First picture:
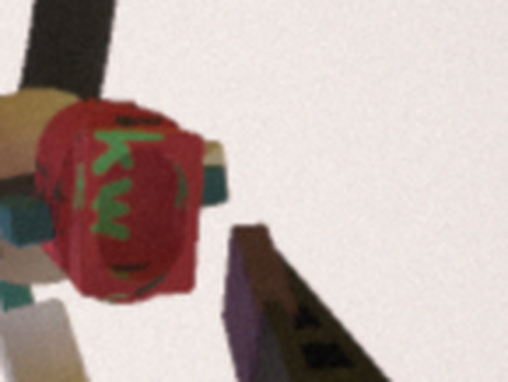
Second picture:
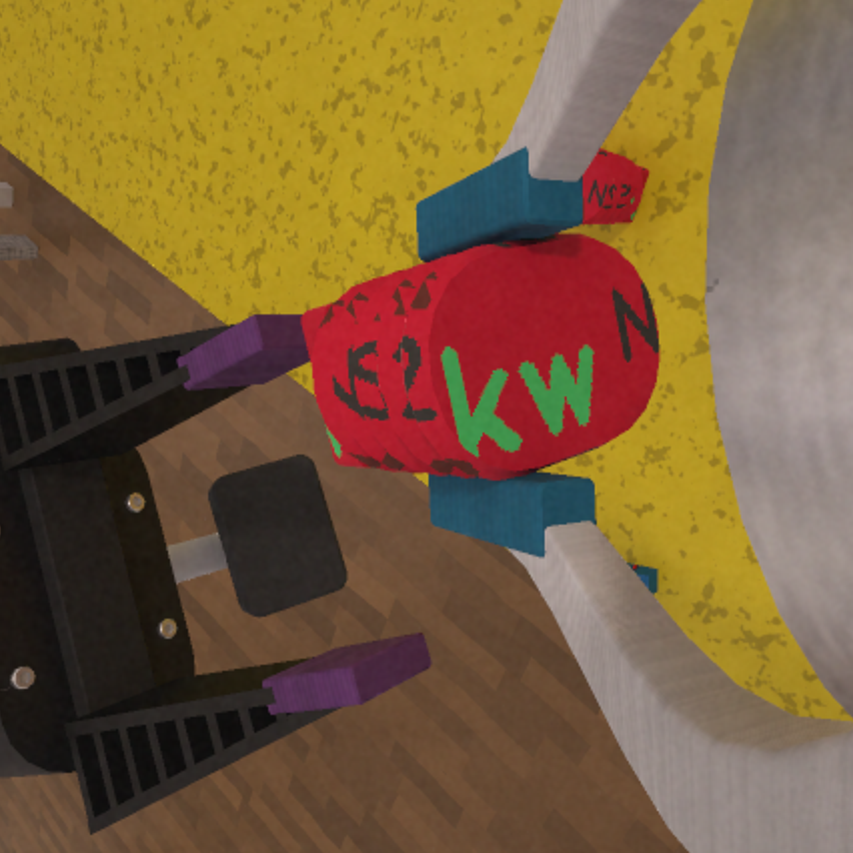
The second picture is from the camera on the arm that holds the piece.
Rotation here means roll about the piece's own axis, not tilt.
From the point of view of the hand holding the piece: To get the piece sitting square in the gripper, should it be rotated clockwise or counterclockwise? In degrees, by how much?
11° clockwise
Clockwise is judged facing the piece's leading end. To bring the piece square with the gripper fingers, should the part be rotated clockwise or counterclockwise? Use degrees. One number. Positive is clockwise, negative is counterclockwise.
-11
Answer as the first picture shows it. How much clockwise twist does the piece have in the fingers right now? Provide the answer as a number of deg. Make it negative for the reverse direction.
11
